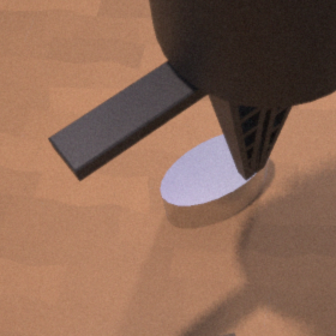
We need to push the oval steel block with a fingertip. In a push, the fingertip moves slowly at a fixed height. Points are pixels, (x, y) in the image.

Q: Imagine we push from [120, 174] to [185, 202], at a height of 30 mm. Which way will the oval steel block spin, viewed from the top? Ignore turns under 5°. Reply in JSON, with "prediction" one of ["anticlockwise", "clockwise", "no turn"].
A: {"prediction": "anticlockwise"}
